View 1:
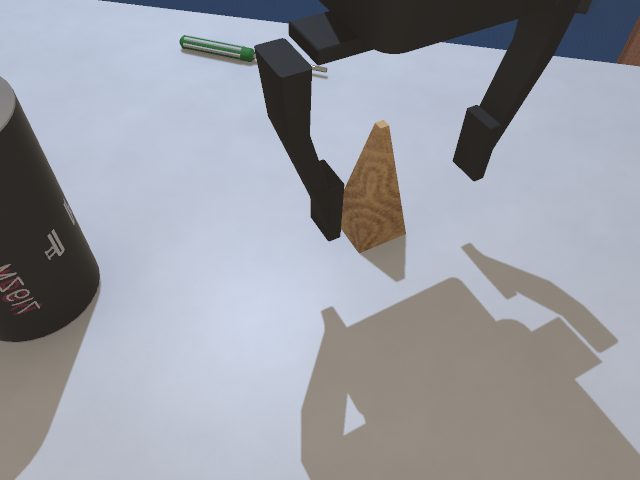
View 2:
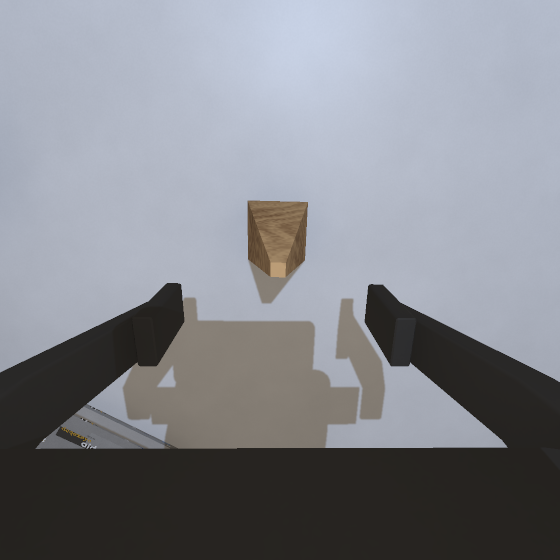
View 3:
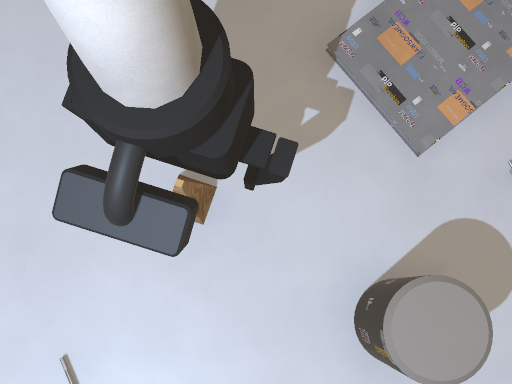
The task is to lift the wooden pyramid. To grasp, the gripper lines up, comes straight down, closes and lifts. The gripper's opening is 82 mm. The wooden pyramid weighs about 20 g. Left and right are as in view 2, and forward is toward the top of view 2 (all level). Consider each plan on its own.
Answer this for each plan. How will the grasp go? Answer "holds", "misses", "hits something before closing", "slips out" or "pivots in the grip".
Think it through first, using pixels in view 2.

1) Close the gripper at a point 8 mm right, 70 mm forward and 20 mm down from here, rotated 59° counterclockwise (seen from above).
Open fingertips: (246, 219) and (347, 46)
Their height above the table: 27 mm
Way in: a finger hits the wooden pyramid at (260, 240).
Answer: hits something before closing

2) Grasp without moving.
Open fingertips: (183, 303) and (365, 303)
Their height above the table: 47 mm
Way in: clear.
Between the pads: nothing. They close 8 mm to the side of it.
Answer: misses

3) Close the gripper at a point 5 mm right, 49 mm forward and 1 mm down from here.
Open fingertips: (184, 189) and (387, 191)
Their height above the table: 46 mm
Way in: clear.
Between the pads: nothing. They close 8 mm to the side of it.
Answer: misses
